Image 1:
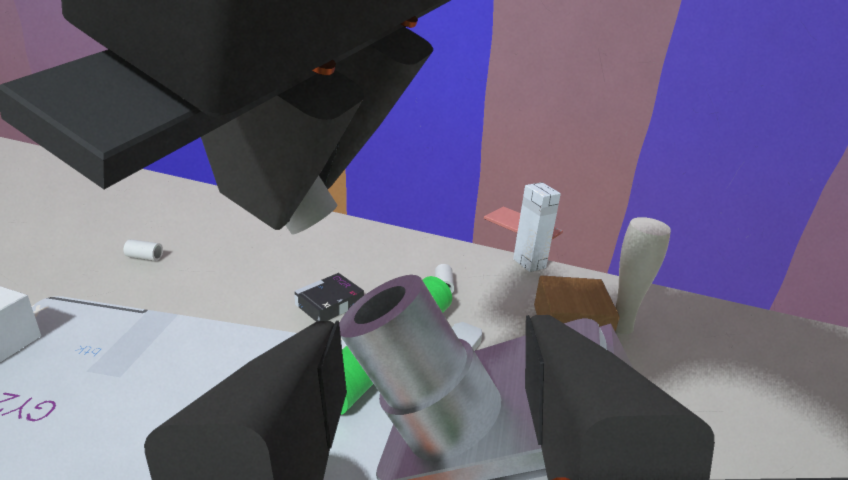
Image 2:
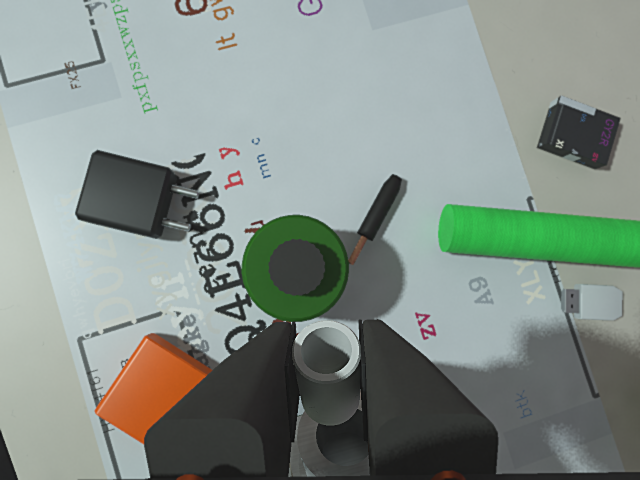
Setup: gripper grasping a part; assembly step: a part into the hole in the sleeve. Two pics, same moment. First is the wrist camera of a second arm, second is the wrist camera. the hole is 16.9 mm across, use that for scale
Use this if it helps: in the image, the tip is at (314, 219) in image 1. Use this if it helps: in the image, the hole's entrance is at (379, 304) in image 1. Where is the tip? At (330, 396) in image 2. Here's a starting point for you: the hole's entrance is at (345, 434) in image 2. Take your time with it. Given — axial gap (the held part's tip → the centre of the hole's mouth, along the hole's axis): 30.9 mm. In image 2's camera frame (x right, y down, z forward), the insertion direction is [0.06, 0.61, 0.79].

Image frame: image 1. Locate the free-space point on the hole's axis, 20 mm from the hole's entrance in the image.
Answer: (342, 247)

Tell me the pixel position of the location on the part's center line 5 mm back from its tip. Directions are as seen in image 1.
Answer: (303, 203)

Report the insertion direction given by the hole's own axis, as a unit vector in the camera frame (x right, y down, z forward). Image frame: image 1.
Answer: [0.49, 0.82, 0.30]

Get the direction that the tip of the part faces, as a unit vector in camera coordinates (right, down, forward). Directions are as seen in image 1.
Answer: [0.49, 0.82, 0.28]

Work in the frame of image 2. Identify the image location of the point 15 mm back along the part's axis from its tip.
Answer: (328, 369)

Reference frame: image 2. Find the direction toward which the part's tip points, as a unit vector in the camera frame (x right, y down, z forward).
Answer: [0.05, 0.61, 0.79]

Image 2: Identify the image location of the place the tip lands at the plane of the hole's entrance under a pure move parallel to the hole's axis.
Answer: (335, 435)

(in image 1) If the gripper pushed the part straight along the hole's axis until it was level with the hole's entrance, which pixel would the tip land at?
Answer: (375, 310)
